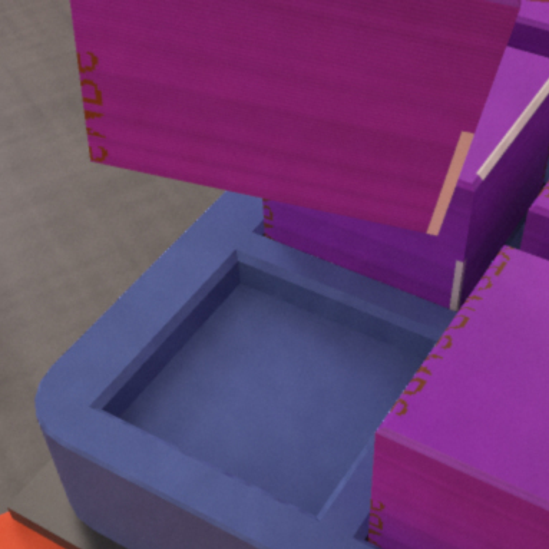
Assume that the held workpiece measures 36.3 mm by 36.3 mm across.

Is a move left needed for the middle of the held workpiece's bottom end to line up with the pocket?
yes
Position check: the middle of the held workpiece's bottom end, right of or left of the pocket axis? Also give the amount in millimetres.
right, 4.7 mm
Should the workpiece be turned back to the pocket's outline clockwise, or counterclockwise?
clockwise
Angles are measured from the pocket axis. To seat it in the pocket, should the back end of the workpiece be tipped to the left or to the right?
left
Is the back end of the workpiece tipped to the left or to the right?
right
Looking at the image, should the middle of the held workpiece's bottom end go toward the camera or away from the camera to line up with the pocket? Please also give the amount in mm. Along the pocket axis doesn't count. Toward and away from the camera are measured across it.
toward, 0.5 mm
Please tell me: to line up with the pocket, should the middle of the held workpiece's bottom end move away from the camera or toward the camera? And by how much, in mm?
toward, 0.5 mm
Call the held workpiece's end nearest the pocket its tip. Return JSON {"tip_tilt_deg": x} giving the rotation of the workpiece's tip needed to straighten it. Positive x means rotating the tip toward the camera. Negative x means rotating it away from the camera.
{"tip_tilt_deg": 11}
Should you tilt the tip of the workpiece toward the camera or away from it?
toward
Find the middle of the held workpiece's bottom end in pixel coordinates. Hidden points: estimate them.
(295, 80)
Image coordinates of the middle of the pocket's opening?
(272, 369)
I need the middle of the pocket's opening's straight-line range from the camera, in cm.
14.5 cm
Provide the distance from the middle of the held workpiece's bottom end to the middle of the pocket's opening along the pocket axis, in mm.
48.4 mm
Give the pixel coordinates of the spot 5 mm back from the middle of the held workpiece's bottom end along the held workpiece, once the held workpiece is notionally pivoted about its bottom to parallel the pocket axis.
(294, 39)
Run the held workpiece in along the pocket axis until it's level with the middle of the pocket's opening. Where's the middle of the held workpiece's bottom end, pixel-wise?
(303, 365)
